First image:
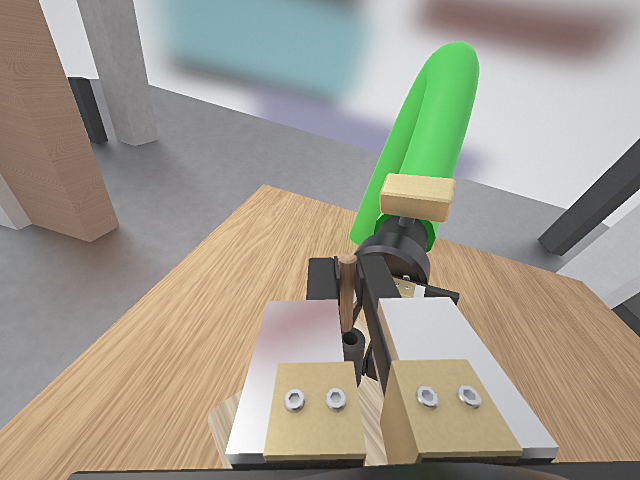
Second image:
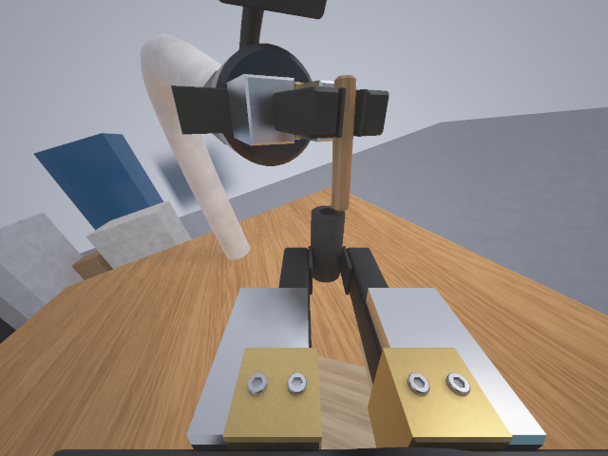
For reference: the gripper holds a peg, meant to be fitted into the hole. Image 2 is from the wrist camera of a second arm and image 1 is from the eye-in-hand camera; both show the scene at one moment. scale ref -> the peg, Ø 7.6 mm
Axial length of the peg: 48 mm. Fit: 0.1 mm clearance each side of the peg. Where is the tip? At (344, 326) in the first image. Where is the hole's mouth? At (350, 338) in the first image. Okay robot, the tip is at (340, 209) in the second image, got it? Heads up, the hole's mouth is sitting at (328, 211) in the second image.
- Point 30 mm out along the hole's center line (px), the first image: (353, 294)
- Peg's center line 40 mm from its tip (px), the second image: (344, 102)
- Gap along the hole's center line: 2.5 mm
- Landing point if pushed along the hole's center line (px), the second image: (339, 214)

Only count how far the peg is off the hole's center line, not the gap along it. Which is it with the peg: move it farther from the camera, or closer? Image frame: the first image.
Move it closer to the camera, 5.0 mm.
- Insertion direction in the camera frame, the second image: [0.00, 0.89, 0.45]

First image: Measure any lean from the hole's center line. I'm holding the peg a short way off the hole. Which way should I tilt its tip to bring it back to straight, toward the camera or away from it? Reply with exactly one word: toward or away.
toward

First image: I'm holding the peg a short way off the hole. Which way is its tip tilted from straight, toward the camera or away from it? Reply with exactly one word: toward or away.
away
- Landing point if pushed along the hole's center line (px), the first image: (344, 329)
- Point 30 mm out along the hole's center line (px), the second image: (332, 139)
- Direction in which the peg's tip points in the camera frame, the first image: [0.04, 0.83, 0.56]
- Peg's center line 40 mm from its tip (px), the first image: (346, 269)

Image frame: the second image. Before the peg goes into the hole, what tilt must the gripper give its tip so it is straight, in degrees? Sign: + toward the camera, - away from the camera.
-4°

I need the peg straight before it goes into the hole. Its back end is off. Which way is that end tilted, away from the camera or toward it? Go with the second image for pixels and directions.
Away from the camera.
